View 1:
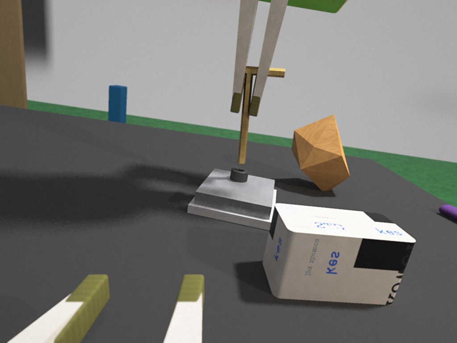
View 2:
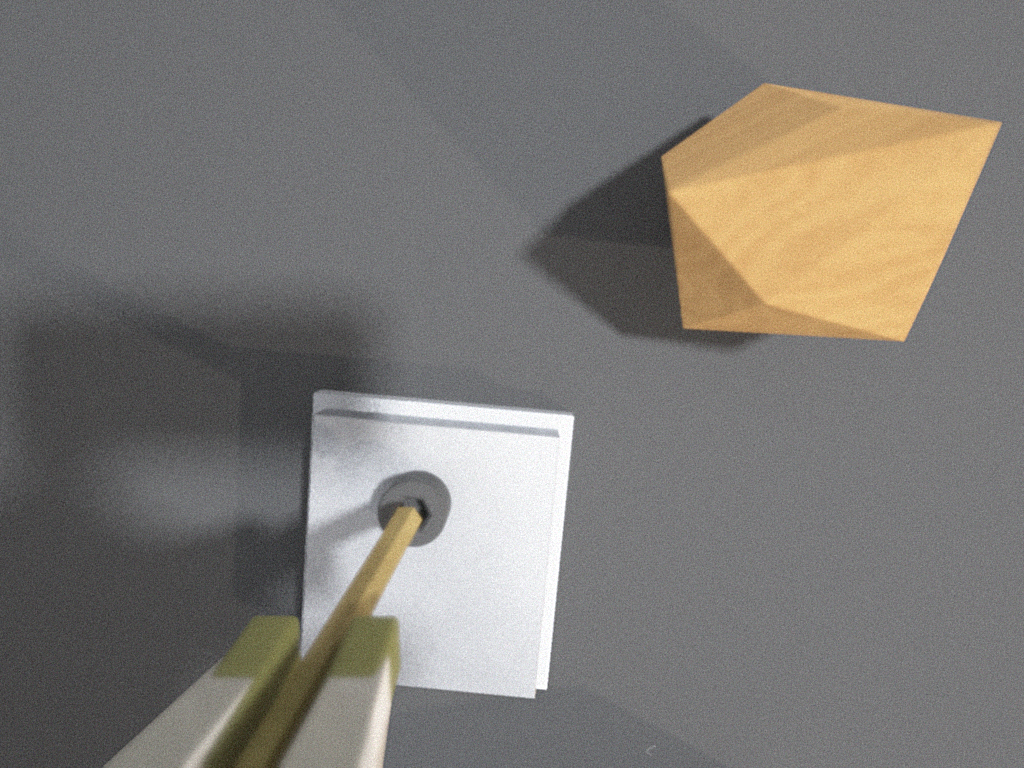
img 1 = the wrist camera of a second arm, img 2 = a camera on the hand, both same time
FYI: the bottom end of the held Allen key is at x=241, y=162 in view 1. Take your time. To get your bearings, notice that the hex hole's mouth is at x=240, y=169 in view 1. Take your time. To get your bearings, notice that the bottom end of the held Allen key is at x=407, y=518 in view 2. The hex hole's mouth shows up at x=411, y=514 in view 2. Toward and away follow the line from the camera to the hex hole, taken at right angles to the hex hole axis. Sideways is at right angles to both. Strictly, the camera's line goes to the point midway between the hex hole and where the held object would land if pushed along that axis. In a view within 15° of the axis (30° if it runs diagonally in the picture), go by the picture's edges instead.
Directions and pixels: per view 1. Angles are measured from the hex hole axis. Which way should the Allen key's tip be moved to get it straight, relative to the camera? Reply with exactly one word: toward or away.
toward
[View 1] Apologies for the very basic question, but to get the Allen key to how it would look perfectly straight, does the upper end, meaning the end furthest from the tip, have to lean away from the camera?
Yes
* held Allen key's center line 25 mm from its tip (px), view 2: x=364, y=593
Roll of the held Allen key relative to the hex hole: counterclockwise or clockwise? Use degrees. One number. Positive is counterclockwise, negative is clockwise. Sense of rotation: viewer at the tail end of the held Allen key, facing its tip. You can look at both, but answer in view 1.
5
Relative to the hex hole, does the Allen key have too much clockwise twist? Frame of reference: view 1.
No.
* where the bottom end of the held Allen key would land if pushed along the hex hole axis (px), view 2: x=412, y=510
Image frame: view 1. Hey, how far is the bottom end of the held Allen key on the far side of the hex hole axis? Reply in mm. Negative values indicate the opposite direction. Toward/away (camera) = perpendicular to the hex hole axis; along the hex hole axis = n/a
0.8
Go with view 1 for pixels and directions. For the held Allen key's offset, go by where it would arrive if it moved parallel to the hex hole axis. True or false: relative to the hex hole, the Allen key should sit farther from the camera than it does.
False
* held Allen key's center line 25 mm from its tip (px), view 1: x=244, y=129
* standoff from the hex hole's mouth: 5.0 mm
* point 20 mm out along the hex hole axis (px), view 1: x=244, y=143
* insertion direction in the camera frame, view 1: [-0.14, 0.94, 0.30]
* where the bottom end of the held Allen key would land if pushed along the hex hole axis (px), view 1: x=240, y=169
